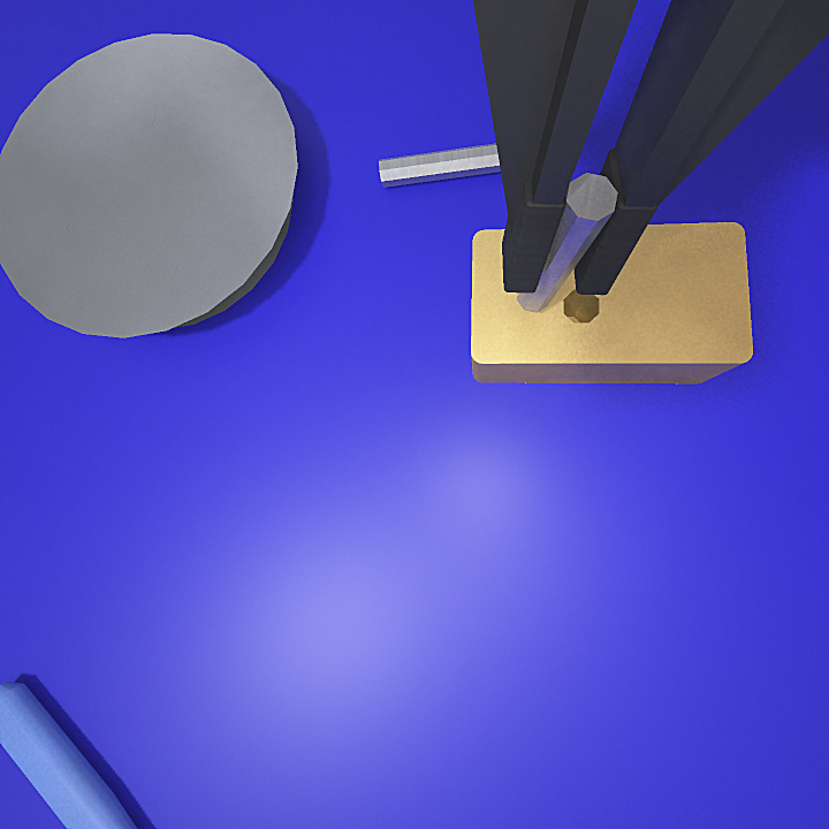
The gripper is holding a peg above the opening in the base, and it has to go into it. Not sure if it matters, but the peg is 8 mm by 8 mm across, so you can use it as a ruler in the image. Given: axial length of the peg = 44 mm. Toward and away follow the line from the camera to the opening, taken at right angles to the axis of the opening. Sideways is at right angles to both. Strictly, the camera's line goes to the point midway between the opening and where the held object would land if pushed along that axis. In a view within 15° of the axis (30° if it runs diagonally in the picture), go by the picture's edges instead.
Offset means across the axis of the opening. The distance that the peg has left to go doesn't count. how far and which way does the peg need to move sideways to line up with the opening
12.2 mm right

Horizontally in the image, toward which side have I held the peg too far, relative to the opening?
The left.

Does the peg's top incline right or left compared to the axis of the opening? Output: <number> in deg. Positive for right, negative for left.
6

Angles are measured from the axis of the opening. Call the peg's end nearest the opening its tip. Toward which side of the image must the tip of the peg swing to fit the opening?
Right

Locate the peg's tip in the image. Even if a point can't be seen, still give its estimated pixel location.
[533, 296]

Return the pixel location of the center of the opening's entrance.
[581, 306]

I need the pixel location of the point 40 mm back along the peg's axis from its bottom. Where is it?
[584, 208]

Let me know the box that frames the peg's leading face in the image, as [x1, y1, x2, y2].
[516, 281, 549, 312]

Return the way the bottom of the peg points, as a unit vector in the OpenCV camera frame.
[0.00, 0.13, 0.99]

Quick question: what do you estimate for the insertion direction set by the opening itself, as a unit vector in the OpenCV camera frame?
[0.11, 0.14, 0.98]

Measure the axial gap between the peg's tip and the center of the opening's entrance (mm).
6.9 mm

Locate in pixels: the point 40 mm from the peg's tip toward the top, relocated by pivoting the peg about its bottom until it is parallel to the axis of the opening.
[557, 207]
